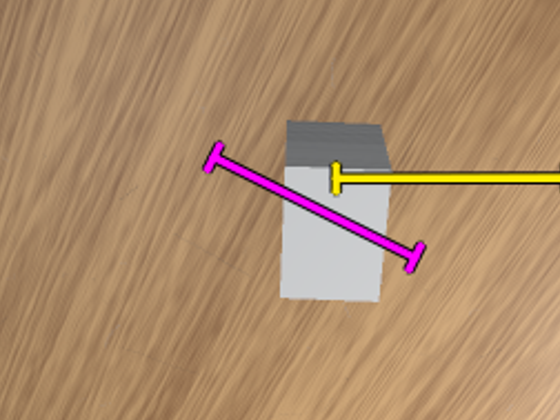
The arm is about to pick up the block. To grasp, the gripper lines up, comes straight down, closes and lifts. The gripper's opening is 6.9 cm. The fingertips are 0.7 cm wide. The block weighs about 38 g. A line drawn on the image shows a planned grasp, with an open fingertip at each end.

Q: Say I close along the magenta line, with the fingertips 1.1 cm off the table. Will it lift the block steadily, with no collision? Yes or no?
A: Yes
